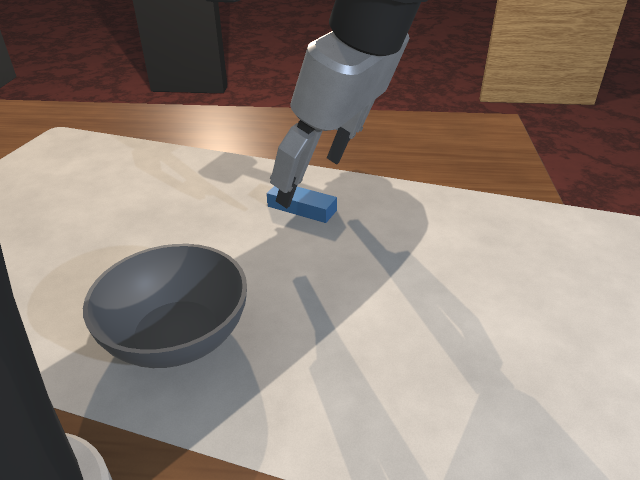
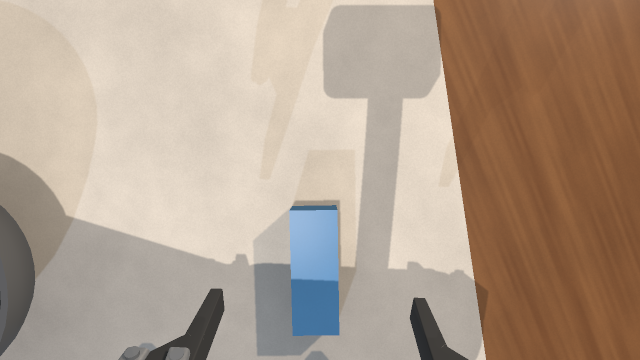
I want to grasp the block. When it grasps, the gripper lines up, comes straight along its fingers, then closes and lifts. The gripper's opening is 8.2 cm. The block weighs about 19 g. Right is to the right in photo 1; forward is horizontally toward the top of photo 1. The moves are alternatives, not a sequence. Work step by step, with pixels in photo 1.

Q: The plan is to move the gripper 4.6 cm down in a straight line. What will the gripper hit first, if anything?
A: Path of the gripper's tip: [309, 180] to [310, 222]
Height above the table: 3.2 cm to -1.5 cm
After 3.0 cm, a finger hits the table at [291, 234].
Answer: The table

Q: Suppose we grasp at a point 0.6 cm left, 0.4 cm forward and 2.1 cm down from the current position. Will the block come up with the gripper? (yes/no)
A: Open fingertips: [278, 219] and [324, 178]
Their height above the table: 1.1 cm
Way in: clear.
The fingers overlap it by 0.6 cm from their tips.
Width at the pads: 2.3 cm
Once gripped, the pads press on it head-on.
Weight: about 19 g
Center of mass: [301, 201]
The pads can hold that.
Answer: yes

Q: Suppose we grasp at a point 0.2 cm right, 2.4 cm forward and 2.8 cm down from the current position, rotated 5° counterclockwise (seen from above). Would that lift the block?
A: Open fingertips: [292, 214] and [330, 173]
Their height above the table: 0.4 cm
Way in: clear.
The fingers overlap it by 1.4 cm from their tips.
Width at the pads: 2.3 cm
Once gripped, the pads press on it head-on.
Weight: about 19 g
Center of mass: [301, 201]
The pads can hold that.
Answer: Yes

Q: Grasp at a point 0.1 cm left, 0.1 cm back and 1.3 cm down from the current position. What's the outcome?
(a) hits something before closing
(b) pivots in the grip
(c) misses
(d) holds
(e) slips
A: Open fingertips: [284, 215] and [330, 173]
Their height above the table: 1.8 cm
Way in: clear.
Between the pads: nothing. They close 0.1 cm short of it.
Answer: c

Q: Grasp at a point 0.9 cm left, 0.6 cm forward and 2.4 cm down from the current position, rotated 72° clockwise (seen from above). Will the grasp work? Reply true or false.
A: Open fingertips: [258, 194] and [343, 204]
Their height above the table: 0.8 cm
Way in: clear.
The fingers overlap it by 1.0 cm from their tips.
Width at the pads: 6.5 cm
Once gripped, the pads press on it head-on.
Weight: about 19 g
Center of mass: [301, 201]
The pads can hold that.
Answer: true

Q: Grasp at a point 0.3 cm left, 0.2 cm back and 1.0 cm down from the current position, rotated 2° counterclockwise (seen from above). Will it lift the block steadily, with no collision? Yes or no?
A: Open fingertips: [282, 214] and [327, 171]
Their height above the table: 2.1 cm
Way in: clear.
Between the pads: nothing. They close 0.5 cm short of it.
Answer: No
